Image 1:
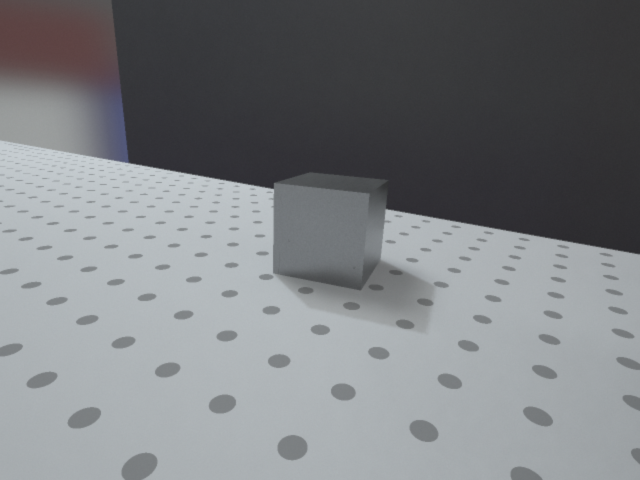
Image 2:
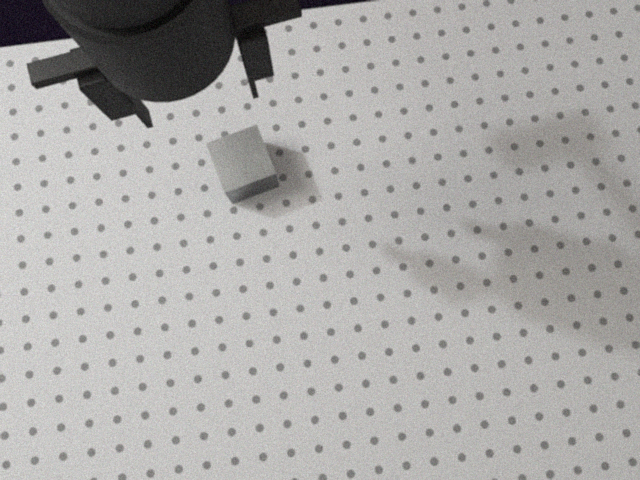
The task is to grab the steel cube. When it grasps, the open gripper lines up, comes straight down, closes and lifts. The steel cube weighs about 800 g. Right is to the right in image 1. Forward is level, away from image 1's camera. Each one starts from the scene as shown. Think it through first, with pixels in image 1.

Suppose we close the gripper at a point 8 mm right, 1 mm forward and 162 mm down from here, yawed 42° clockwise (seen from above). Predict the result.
Open fingertips: (309, 217) and (359, 251)
Their height above the table: 19 mm
Way in: a finger hits the steel cube at (363, 193).
Answer: A finger hits the steel cube on the way in.

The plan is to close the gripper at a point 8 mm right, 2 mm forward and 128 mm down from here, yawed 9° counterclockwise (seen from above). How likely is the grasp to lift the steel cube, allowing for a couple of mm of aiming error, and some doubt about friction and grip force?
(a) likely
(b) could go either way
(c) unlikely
Open fingertips: (278, 163) and (397, 172)
Their height above the table: 54 mm
Way in: clear.
Between the pads: nothing. They close 7 mm short of it.
Answer: c

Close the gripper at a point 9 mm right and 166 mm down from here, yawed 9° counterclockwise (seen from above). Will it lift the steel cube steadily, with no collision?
Open fingertips: (278, 233) and (392, 248)
Their height above the table: 15 mm
Way in: clear.
The fingers overlap it by 32 mm from their tips.
Width at the pads: 47 mm
Once gripped, the pads press on it head-on.
Weight: about 800 g
Center of mass: (332, 225), 1 mm horizontally from the middle of where it's gripped
The pads can hold that.
Answer: Yes

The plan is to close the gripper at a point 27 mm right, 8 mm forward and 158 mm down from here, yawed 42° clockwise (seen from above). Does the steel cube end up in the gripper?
Open fingertips: (340, 209) and (397, 239)
Their height above the table: 24 mm
Way in: clear.
The fingers overlap it by 23 mm from their tips.
They meet a corner or a slope.
That's too steep for friction to hold.
Answer: No

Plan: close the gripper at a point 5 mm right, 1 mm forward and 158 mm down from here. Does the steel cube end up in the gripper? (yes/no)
Open fingertips: (275, 216) and (382, 235)
Their height above the table: 23 mm
Way in: clear.
The fingers overlap it by 24 mm from their tips.
Width at the pads: 47 mm
Once gripped, the pads press on it head-on.
Weight: about 800 g
Center of mass: (332, 225), 2 mm horizontally from the middle of where it's gripped
The pads can hold that.
Answer: yes
